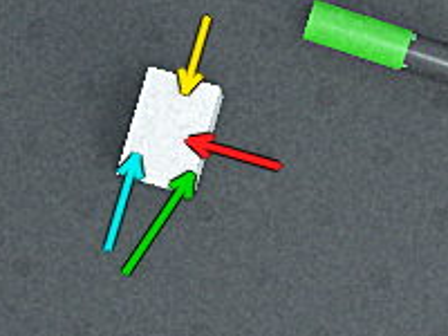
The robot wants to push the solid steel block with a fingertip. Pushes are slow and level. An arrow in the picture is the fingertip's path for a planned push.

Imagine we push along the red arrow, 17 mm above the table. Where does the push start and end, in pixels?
From [277, 166] to [190, 140]

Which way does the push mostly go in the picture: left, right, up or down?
left

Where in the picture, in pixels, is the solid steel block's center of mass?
[172, 133]

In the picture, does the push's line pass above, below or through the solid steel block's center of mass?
Through it

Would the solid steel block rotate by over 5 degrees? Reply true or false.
false
